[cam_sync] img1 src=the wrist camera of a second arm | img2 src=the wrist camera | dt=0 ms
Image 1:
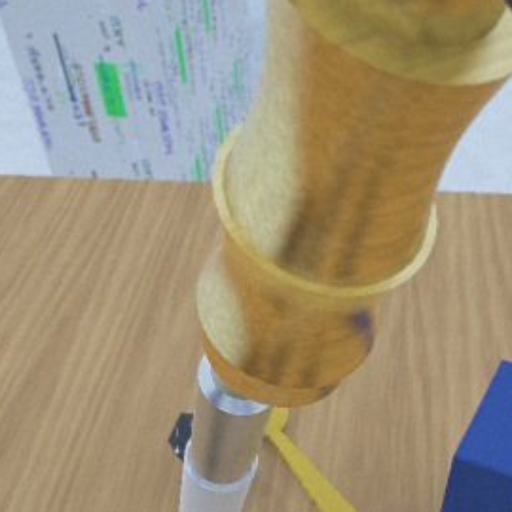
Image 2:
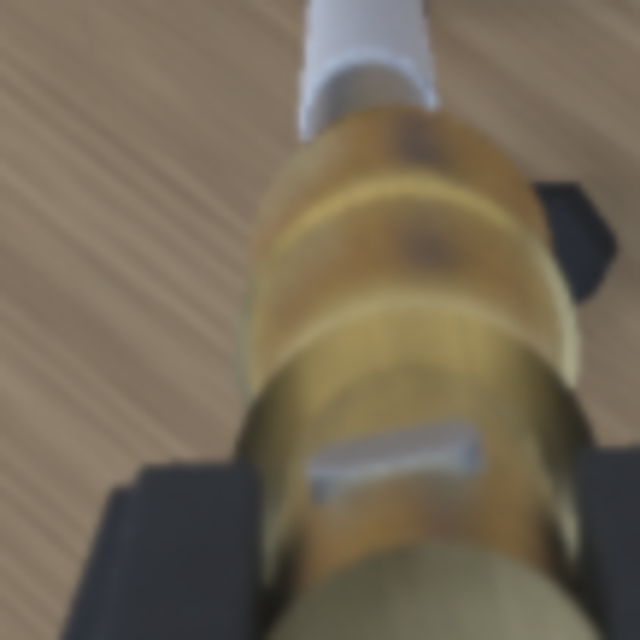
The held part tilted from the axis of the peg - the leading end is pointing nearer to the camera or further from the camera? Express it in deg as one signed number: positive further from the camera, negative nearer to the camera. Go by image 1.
-1
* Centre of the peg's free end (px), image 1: (241, 371)
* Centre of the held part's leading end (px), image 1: (278, 339)
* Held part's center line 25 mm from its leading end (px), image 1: (315, 232)
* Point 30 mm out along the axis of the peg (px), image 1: (266, 263)
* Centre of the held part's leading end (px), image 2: (397, 232)
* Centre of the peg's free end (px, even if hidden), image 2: (374, 231)
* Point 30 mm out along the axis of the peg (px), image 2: (378, 348)
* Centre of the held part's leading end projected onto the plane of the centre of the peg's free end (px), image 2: (394, 192)
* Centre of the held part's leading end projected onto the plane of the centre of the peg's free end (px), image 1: (267, 375)
